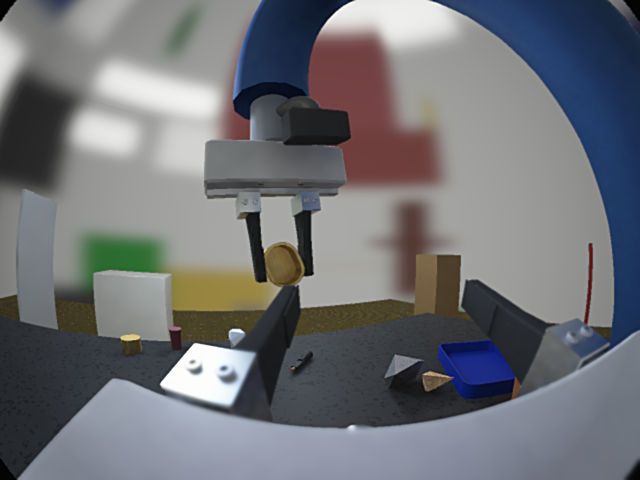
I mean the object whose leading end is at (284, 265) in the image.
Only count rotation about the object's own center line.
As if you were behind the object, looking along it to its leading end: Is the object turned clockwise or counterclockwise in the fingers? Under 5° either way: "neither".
Clockwise
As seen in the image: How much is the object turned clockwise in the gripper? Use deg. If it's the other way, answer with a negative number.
-19
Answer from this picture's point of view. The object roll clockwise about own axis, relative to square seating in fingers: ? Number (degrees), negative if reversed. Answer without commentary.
-19
